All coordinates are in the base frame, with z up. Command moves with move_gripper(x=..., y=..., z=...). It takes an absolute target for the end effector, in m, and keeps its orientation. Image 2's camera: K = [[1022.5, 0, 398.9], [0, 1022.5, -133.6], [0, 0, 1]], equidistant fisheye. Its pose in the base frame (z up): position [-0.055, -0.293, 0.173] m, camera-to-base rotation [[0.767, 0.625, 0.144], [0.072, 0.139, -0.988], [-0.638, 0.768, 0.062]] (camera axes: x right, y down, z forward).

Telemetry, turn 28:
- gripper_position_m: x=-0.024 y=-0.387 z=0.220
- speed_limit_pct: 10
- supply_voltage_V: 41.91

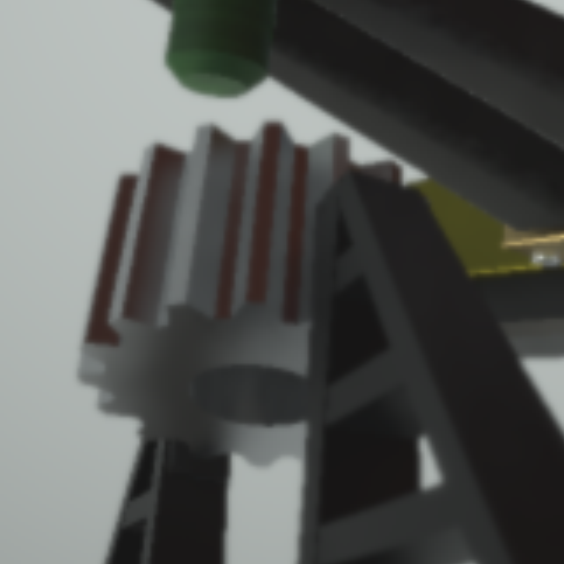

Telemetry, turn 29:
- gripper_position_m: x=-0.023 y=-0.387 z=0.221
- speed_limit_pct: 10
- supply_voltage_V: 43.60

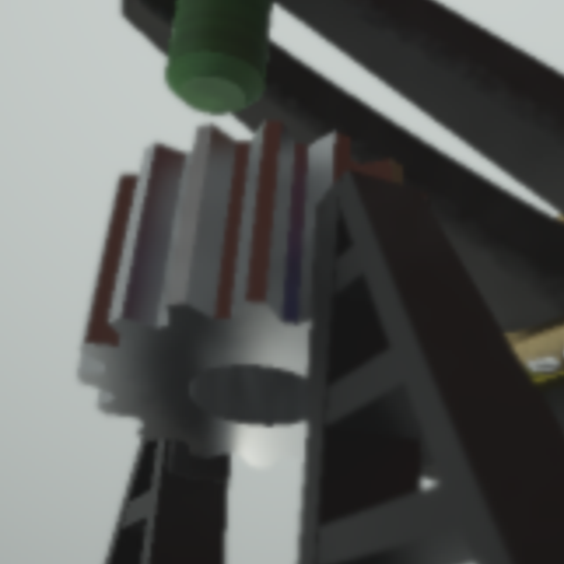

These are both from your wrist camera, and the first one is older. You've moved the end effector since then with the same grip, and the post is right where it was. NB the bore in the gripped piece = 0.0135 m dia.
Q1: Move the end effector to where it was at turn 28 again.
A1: move_gripper(x=-0.024, y=-0.387, z=0.220)
